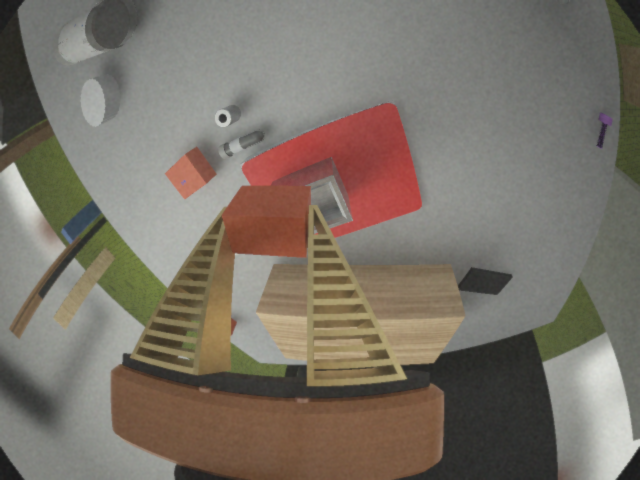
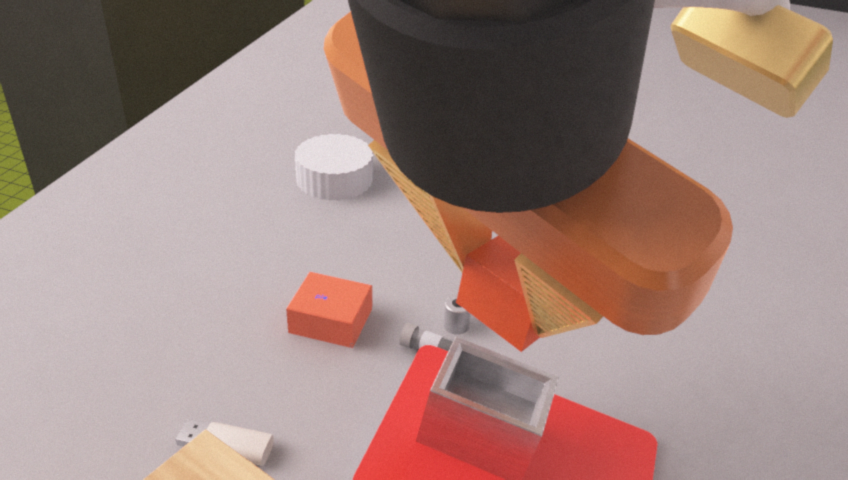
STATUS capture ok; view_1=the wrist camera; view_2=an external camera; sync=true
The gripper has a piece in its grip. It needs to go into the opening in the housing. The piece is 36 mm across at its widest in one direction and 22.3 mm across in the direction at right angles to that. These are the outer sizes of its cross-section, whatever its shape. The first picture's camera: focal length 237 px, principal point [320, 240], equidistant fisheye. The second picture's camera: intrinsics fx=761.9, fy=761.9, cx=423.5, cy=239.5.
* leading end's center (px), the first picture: [277, 204]
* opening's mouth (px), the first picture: [307, 212]
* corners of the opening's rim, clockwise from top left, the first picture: [272, 207], [328, 185], [343, 217], [290, 236]
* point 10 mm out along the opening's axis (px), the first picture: [306, 221]
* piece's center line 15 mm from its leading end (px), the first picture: [270, 220]
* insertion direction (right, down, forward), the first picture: [0.02, -0.61, 0.79]
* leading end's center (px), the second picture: [504, 315]
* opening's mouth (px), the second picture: [496, 383]
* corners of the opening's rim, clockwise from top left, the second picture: [462, 347], [546, 380], [533, 422], [445, 386]
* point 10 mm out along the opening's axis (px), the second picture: [502, 367]
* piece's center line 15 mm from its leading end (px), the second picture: [511, 289]
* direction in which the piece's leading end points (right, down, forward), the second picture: [-0.12, 0.76, 0.63]
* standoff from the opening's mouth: 18.5 mm
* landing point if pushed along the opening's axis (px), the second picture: [494, 344]
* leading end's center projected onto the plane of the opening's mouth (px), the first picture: [282, 189]
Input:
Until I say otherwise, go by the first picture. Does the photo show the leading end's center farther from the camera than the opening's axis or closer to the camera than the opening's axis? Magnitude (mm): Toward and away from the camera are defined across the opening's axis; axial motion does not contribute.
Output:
12.0 mm closer
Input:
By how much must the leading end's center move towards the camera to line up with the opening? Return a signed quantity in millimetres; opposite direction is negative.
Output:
-12.0
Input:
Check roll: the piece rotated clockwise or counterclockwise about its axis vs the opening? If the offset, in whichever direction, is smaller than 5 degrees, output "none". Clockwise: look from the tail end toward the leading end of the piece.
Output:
clockwise
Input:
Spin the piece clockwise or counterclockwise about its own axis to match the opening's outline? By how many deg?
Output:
24 degrees counterclockwise
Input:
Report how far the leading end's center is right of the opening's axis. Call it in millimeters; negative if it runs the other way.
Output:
-18.1
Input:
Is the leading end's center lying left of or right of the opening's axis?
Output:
left
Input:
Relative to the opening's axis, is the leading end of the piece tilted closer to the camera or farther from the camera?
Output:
closer
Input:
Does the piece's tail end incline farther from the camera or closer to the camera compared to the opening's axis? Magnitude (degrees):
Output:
3 degrees farther
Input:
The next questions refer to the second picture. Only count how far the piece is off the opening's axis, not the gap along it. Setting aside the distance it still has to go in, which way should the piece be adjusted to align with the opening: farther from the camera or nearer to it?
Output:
Nearer
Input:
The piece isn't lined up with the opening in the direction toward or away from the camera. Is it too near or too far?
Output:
Too far
